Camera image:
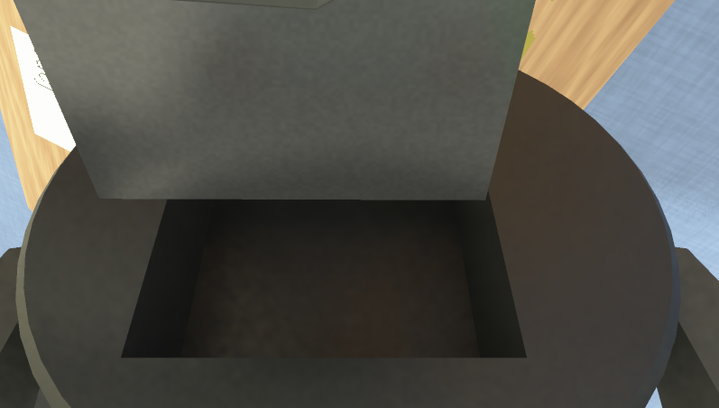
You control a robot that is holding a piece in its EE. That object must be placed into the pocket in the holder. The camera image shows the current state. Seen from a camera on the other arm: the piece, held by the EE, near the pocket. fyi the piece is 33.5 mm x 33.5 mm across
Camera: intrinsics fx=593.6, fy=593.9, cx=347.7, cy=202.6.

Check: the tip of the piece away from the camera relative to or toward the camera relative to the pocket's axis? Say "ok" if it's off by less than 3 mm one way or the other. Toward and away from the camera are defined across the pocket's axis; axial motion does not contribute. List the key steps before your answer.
Tip at (303, 89), pocket at (328, 209)
Gap along the axis ≈ 14.5 mm
Pushed straight in, it lands at (309, 186)
Its miss has a component of 24.2 px away from the camera
Scale that way ≈ 5.86 px/mm
Offset = 24.2 / 5.86 = 4.1 mm
Final answer: Away
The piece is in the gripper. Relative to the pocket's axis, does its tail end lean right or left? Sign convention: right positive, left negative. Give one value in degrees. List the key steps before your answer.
Tip at (303, 89)
10 mm back along its center line: (297, 2)
If it were straight, that would be at (297, 2)
The difference has a component of 0.5 px right
At about 10.58 px/mm, that's 0.5 / 10.58 = 0.0 mm
Its tail end leans asin(0.0 / 10) = 0° that way
Final answer: 0
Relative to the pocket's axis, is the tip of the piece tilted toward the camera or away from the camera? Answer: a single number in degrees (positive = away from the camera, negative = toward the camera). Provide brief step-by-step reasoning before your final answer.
Tip at (303, 89)
10 mm back along its center line: (297, 2)
If it were straight, that would be at (297, 2)
The difference has a component of 0.4 px toward the camera
At about 5.16 px/mm, that's 0.4 / 5.16 = 0.1 mm
Its tail end leans asin(0.1 / 10) = 1° that way, so its tip points away from the camera
Final answer: 1
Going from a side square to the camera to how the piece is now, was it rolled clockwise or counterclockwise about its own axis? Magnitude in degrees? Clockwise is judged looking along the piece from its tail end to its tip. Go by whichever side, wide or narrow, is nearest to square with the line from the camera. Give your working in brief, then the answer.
Across its tip, its midline runs from (151, 89) to (453, 90)
Square to the camera, that would run from (149, 97) to (451, 82)
So it's rolled about 5° clockwise
Final answer: 5° clockwise
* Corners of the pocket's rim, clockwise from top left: (193, 108), (469, 108), (526, 358), (120, 358)
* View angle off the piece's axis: 54°
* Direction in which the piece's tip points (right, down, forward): [-0.01, 0.69, 0.73]
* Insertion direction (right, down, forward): [0.00, 0.69, 0.72]
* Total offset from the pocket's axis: 4.7 mm
